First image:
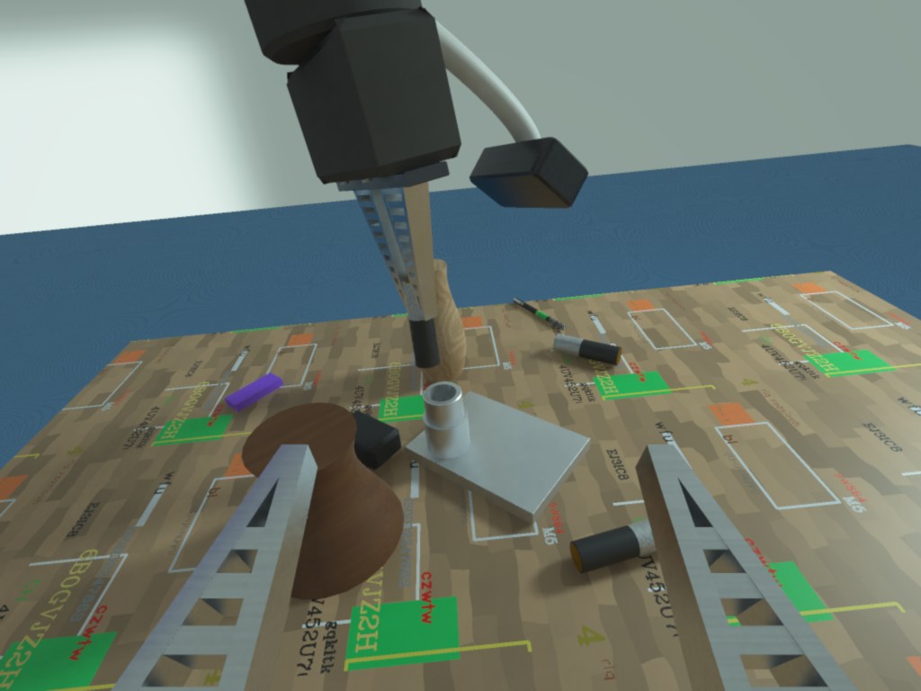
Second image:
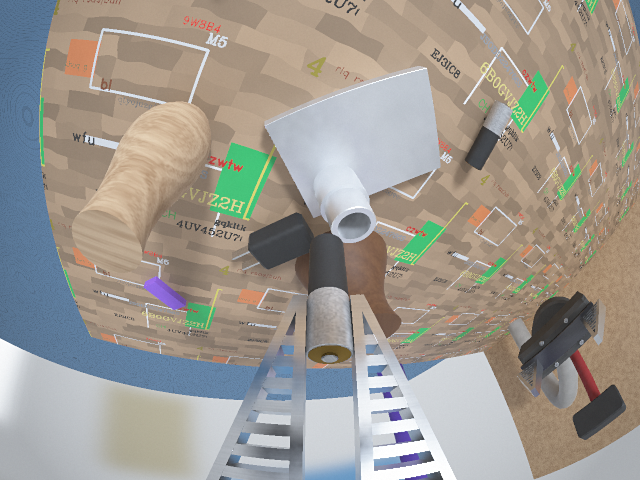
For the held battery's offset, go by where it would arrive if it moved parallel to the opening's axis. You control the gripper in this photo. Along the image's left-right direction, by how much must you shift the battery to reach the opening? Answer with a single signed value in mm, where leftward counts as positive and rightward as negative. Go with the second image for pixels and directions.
-14.6 mm
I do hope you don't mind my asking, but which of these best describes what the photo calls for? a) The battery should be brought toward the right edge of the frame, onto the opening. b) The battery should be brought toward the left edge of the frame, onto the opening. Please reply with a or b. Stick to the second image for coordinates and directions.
a
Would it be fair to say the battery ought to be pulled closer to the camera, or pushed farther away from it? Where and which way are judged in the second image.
pushed
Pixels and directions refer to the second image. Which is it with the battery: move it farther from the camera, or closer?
Move it farther from the camera, 5.5 mm.
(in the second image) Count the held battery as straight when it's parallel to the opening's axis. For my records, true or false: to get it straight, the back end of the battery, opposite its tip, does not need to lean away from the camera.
False
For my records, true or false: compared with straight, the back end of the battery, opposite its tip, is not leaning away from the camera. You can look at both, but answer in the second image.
True
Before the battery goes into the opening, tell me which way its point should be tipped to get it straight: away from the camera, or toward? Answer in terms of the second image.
Toward
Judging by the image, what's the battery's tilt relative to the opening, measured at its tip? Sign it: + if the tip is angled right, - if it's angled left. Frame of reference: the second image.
9°
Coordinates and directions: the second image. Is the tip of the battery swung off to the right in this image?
Yes.
